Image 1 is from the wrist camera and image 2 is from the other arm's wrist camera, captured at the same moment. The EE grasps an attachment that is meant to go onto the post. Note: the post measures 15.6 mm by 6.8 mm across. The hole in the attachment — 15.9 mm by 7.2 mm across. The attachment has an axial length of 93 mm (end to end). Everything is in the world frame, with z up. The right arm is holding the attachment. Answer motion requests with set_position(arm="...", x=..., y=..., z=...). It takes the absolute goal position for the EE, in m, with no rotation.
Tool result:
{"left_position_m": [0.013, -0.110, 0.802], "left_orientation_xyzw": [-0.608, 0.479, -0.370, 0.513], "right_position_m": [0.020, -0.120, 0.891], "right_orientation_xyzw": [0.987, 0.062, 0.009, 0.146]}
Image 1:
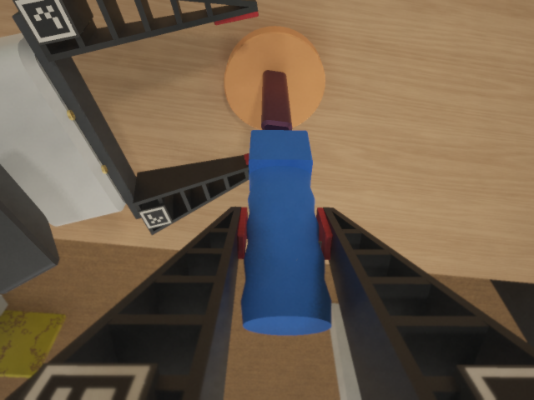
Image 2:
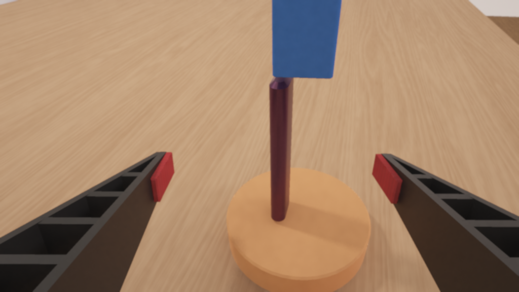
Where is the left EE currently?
[0.013, -0.110, 0.802]
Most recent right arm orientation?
[0.987, 0.062, 0.009, 0.146]
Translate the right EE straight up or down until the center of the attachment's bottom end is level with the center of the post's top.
set_position(arm="right", x=0.020, y=-0.120, z=0.886)
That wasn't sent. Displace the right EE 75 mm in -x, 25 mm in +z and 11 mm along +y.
set_position(arm="right", x=-0.055, y=-0.109, z=0.916)
